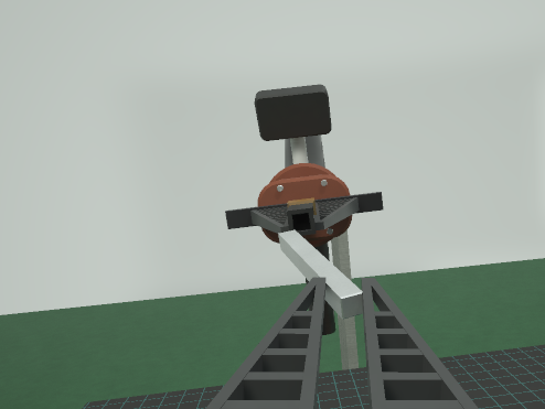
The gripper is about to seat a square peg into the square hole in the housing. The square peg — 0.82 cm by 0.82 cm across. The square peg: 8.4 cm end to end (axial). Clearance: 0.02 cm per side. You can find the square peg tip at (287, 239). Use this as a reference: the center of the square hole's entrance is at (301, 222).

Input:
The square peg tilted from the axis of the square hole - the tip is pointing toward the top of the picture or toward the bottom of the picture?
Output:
Up
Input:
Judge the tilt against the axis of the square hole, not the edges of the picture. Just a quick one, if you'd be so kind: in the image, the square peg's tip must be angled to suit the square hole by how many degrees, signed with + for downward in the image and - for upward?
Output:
+8.5°
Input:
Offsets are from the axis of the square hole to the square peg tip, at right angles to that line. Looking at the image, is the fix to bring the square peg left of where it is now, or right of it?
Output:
The fix is to bring it right.
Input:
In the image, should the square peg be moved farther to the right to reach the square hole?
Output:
Yes
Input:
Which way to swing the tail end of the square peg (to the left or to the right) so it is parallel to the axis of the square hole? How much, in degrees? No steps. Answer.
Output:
Left, 17.5 degrees
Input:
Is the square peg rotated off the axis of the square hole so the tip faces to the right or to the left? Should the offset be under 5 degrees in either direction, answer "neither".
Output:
Left
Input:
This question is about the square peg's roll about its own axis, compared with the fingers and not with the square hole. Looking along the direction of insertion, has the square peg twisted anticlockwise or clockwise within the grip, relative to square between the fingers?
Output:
anticlockwise
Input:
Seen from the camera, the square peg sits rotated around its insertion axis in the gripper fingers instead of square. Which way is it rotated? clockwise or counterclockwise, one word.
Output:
counterclockwise
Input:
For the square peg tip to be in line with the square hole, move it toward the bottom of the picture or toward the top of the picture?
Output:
Up
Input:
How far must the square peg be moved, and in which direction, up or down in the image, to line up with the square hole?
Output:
6.1 mm up
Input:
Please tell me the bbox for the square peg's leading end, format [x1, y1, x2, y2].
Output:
[279, 230, 296, 248]
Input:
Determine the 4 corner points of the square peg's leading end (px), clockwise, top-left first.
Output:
(279, 233), (293, 230), (296, 245), (281, 248)
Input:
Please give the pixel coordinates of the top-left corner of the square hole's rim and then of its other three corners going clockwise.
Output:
(292, 215), (308, 213), (310, 229), (294, 231)
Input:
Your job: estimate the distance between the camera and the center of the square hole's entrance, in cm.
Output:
27.0 cm
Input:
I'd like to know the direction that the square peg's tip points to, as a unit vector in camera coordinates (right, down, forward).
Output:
[-0.38, -0.30, 0.88]
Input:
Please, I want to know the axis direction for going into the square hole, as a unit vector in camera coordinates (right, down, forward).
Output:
[-0.08, -0.17, 0.98]
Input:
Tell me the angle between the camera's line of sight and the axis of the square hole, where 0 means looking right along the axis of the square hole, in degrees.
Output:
5.8 degrees
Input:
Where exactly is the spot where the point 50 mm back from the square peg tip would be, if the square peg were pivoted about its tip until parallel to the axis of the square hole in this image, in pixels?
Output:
(281, 256)
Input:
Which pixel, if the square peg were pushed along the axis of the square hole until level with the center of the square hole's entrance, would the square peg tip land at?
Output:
(289, 234)
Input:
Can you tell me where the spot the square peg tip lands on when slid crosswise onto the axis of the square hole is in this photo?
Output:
(300, 226)
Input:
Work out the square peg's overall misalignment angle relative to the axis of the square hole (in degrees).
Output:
19.6 degrees
